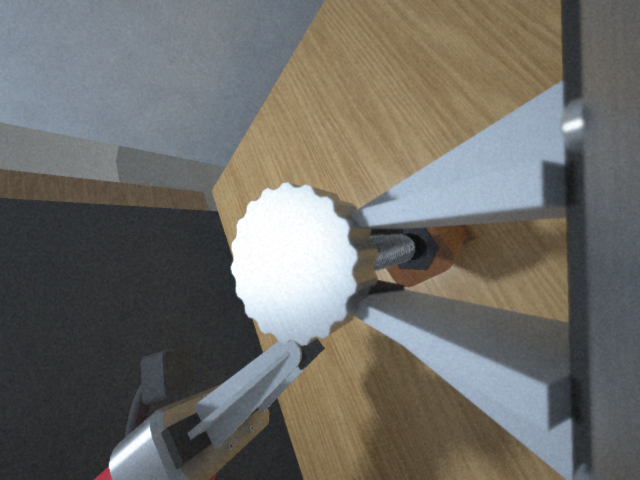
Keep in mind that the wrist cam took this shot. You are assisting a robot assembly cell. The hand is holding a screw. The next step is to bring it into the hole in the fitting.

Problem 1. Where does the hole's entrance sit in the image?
(410, 248)
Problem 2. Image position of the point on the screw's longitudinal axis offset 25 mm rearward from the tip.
(389, 250)
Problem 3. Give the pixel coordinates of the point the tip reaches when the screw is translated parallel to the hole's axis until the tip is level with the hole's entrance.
(411, 239)
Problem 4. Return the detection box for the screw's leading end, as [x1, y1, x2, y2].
[388, 235, 414, 261]
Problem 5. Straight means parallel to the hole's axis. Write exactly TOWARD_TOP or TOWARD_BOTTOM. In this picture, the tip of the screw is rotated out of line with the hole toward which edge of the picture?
TOWARD_BOTTOM
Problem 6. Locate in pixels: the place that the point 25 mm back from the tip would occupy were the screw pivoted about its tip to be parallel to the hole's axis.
(388, 259)
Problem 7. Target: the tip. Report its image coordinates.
(401, 248)
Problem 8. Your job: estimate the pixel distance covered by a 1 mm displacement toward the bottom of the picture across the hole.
1.2
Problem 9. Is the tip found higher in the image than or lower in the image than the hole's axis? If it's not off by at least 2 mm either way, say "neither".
Higher
